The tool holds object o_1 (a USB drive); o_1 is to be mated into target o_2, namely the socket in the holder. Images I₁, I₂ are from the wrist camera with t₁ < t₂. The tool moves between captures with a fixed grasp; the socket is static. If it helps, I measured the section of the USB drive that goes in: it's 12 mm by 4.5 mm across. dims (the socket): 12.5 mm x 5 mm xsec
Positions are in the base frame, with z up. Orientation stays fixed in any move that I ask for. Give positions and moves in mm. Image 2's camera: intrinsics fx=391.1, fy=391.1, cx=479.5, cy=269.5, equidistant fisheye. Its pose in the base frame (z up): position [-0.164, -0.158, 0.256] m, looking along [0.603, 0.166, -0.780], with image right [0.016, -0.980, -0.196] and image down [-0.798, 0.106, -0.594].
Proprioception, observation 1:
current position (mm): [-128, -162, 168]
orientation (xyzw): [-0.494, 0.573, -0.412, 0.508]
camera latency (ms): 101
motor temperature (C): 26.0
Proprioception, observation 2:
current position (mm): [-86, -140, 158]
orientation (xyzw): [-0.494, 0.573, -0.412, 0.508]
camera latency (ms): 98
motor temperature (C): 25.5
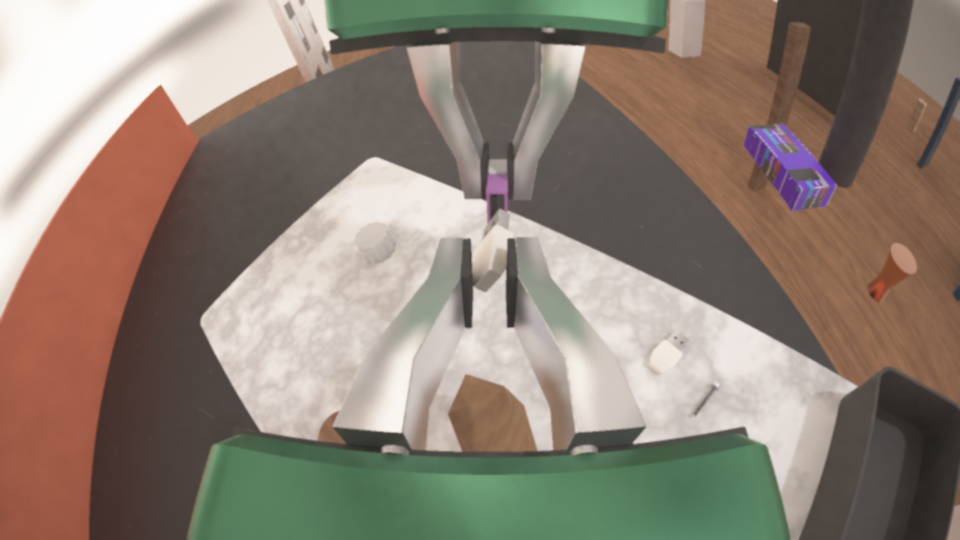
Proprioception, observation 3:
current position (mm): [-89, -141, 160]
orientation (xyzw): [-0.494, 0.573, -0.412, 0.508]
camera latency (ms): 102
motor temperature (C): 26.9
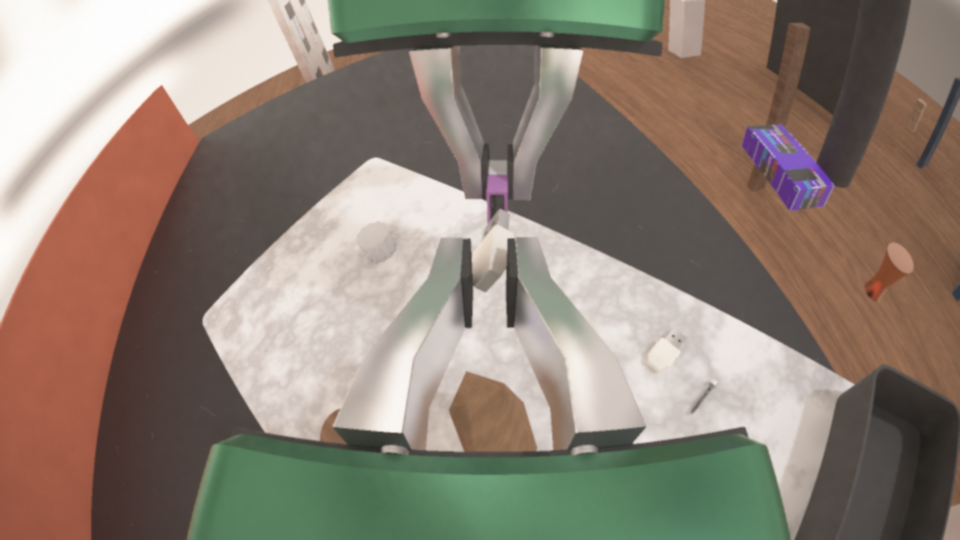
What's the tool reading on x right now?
-89 mm

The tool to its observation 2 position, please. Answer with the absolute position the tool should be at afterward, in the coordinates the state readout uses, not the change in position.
[-86, -140, 158]
